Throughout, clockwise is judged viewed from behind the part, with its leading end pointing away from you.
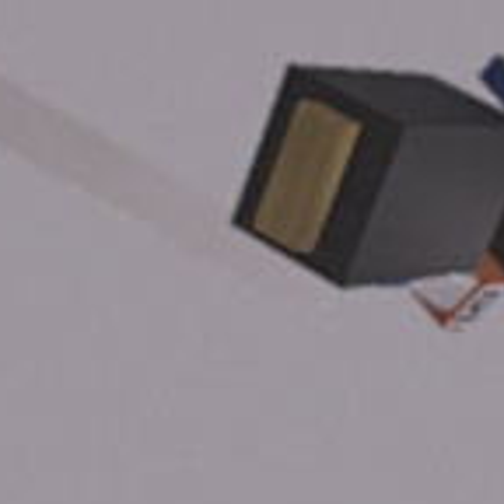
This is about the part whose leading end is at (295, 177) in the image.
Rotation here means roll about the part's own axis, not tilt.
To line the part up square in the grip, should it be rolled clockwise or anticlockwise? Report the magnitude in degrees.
Anticlockwise, 20.8°
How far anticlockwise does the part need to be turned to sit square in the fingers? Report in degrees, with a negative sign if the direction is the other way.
20.8
